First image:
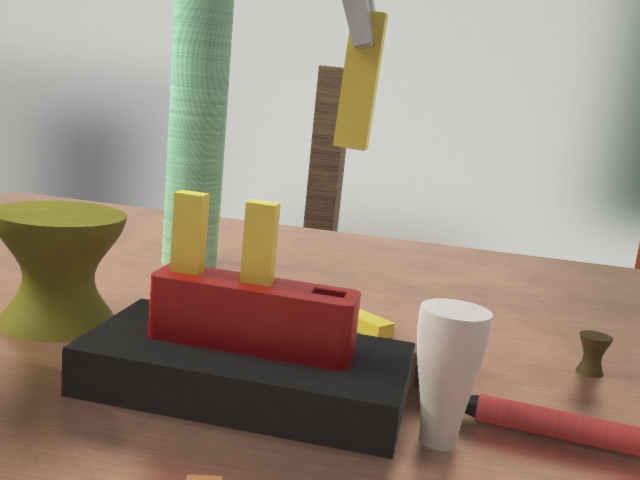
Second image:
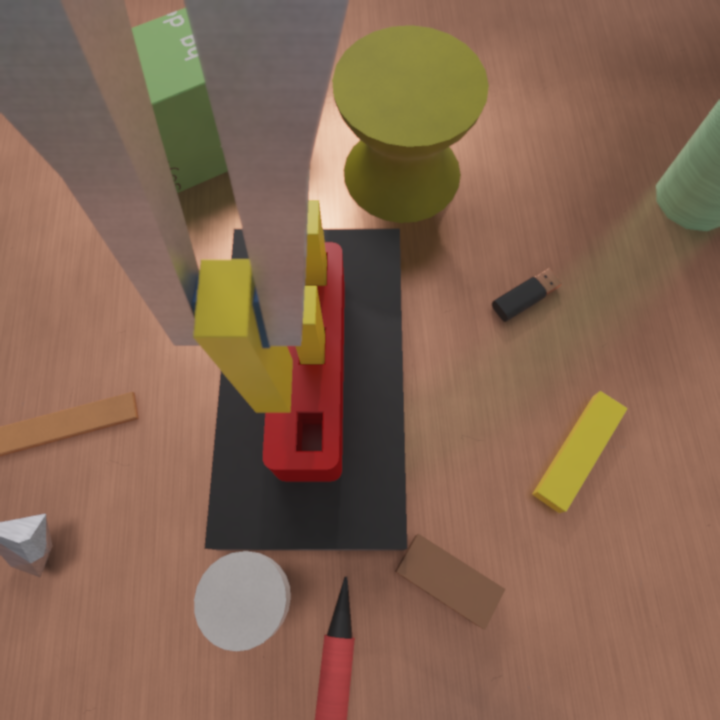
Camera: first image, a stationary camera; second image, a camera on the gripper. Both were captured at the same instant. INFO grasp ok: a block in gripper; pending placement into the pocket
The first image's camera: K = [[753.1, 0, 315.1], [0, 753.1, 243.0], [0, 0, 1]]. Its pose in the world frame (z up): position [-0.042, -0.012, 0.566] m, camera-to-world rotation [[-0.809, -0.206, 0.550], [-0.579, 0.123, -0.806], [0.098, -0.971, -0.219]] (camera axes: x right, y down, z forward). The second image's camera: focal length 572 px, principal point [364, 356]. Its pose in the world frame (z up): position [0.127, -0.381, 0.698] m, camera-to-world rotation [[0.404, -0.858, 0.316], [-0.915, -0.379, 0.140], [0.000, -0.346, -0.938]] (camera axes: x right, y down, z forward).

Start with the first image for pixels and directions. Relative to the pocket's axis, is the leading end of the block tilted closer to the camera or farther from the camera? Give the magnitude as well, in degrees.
Farther, 0.4°
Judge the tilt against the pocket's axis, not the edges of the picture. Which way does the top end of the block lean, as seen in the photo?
Right
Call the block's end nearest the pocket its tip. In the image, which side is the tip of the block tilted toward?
Left
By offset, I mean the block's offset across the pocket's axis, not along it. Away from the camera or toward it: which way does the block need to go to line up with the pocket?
away
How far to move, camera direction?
3.9 mm away from the camera.
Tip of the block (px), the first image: [350, 147]
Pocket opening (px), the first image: [328, 292]
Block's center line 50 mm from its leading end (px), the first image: [365, 46]
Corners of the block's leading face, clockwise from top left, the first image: [332, 145], [336, 144], [367, 149], [365, 151]
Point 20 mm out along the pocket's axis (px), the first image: [332, 256]
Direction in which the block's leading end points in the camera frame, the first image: [-0.14, 0.96, 0.23]
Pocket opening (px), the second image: [309, 431]
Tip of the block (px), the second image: [274, 386]
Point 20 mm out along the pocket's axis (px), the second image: [304, 420]
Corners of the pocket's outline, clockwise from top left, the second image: [297, 412], [322, 412], [321, 451], [295, 451]
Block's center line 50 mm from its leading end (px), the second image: [240, 327]
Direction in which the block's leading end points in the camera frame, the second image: [0.00, 0.31, 0.95]
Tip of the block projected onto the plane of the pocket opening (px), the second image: [301, 439]
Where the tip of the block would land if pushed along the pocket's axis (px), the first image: [334, 295]
